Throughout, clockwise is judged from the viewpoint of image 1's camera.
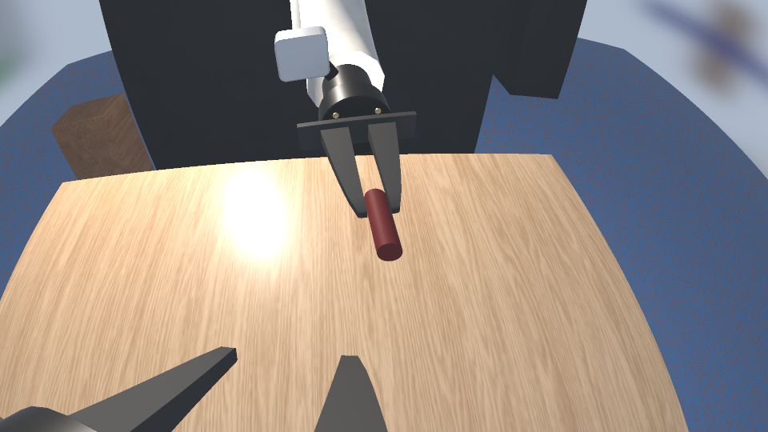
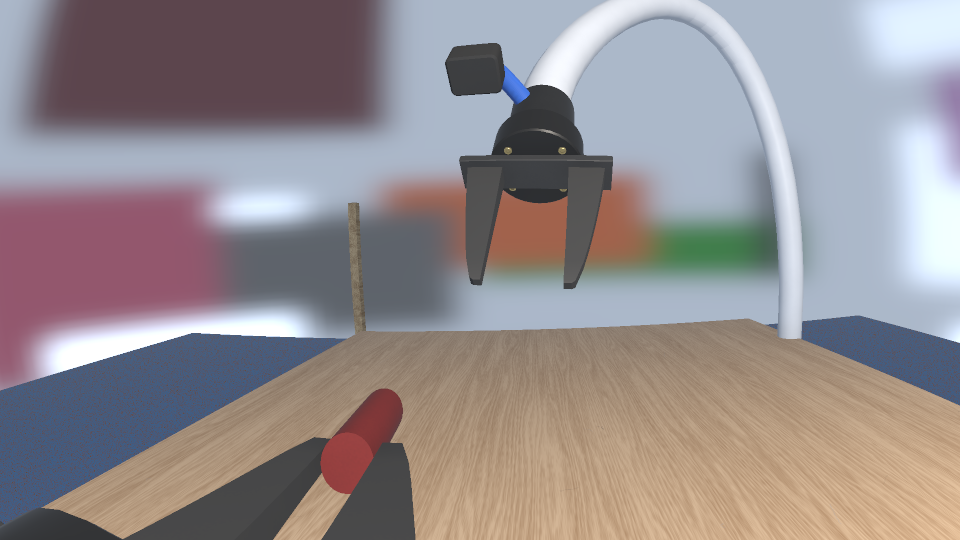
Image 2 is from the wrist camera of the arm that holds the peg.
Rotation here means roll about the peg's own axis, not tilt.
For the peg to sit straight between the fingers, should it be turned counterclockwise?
no
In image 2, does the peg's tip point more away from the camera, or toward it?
away
